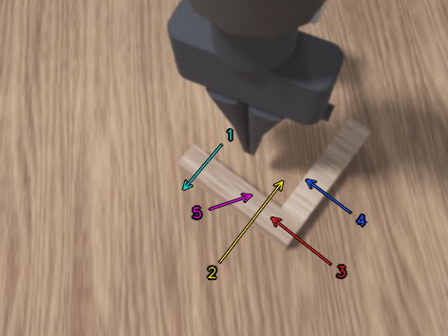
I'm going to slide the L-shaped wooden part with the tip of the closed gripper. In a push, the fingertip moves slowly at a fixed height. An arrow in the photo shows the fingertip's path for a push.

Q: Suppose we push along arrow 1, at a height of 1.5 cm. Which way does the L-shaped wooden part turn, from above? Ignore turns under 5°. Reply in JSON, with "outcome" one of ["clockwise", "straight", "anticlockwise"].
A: {"outcome": "anticlockwise"}
